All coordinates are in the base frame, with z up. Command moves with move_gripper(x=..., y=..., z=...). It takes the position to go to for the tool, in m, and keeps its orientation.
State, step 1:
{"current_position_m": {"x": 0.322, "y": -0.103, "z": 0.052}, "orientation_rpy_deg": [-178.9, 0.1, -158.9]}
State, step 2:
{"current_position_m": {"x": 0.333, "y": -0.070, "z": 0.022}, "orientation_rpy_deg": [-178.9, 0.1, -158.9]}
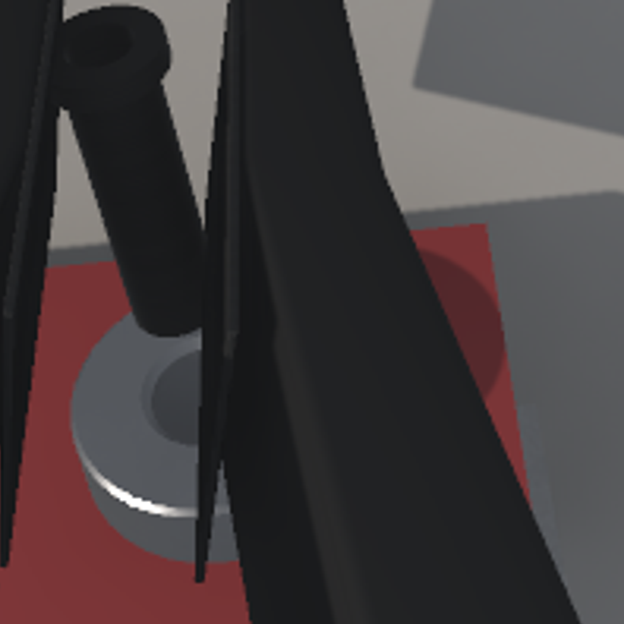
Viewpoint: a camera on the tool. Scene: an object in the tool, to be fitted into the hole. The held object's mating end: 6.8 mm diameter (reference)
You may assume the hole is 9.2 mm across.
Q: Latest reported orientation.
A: [-178.9, 0.1, -158.9]
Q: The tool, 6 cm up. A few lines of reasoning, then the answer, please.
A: Now at {"x": 0.333, "y": -0.070, "z": 0.022}
Move by {"x": 0.000, "y": 0.000, "z": 0.060}
x: 0.333 + 0.000 = 0.333
y: -0.070 + 0.000 = -0.070
z: 0.022 + 0.060 = 0.082
Answer: move_gripper(x=0.333, y=-0.070, z=0.082)
